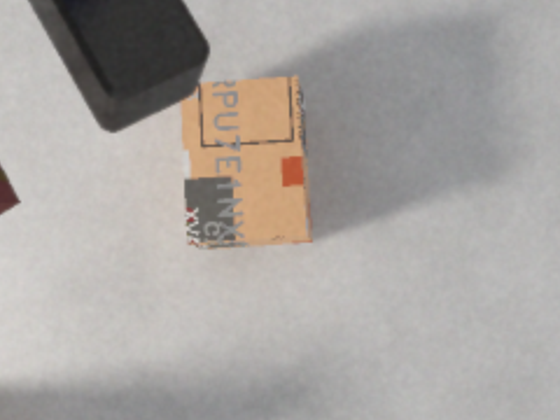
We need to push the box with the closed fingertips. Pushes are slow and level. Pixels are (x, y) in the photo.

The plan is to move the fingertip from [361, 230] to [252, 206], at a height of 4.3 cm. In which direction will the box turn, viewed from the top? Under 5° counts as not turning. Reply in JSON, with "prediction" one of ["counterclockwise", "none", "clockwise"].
{"prediction": "clockwise"}
